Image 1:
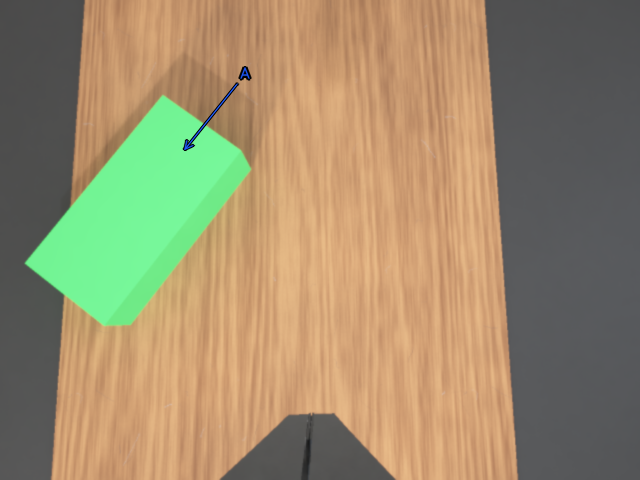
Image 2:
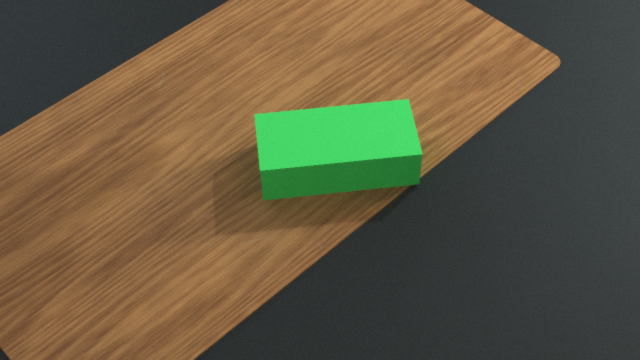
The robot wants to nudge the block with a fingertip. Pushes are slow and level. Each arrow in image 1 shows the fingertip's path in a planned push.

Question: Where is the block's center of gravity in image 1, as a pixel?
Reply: (146, 212)
